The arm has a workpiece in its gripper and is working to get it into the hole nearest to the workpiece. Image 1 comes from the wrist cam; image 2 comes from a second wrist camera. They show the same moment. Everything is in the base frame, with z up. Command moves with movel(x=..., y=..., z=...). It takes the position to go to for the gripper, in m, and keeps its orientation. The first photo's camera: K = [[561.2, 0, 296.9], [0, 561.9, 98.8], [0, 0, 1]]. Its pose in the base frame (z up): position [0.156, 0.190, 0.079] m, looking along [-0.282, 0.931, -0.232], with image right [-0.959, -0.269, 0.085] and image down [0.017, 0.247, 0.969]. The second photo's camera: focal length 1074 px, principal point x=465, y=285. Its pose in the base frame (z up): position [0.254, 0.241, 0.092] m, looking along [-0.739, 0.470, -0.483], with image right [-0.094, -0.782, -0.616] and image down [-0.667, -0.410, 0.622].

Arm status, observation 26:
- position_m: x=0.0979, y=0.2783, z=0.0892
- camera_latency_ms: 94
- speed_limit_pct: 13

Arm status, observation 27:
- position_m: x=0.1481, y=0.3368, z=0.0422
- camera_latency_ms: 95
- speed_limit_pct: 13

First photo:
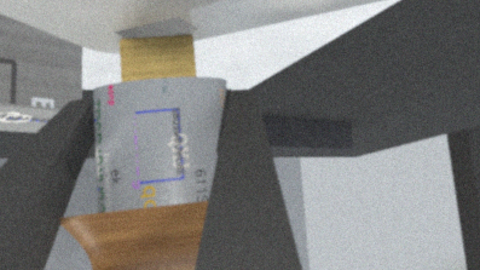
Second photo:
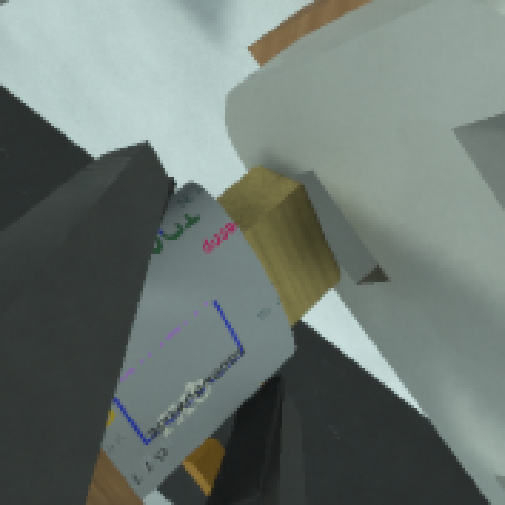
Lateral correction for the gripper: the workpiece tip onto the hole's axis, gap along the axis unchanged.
movel(x=0.1487, y=0.3311, z=0.0422)
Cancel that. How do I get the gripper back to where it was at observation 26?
movel(x=0.0979, y=0.2783, z=0.0892)
